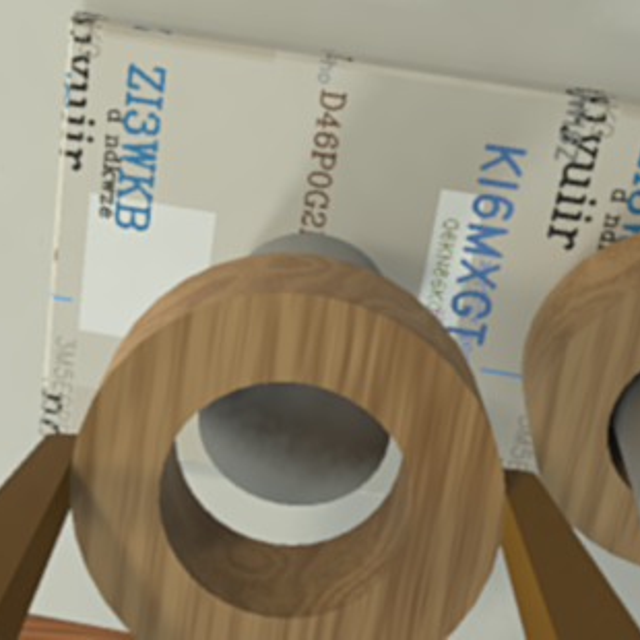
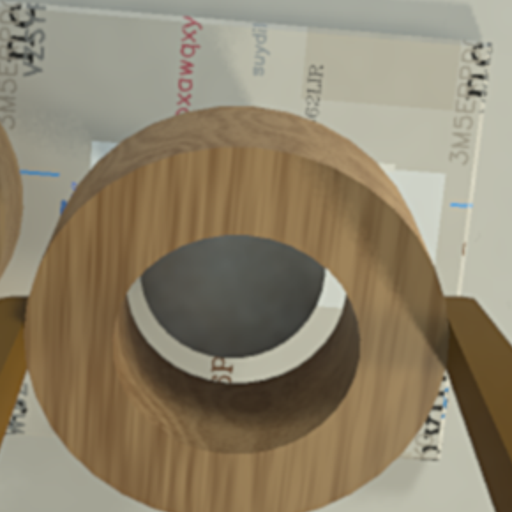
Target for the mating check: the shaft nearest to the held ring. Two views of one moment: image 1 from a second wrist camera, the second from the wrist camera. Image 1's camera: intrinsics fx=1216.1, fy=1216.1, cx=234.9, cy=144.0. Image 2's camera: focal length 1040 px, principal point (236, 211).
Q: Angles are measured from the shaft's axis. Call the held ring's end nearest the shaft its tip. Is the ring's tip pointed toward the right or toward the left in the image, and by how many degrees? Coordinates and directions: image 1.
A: Toward the left, 2°

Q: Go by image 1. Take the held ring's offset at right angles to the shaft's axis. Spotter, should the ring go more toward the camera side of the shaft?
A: No

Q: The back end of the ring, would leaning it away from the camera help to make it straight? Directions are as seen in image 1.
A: Yes

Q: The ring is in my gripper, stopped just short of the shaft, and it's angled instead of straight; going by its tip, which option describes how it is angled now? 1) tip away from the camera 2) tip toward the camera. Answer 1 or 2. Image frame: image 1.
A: 1

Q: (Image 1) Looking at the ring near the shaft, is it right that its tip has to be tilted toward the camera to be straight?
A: Yes
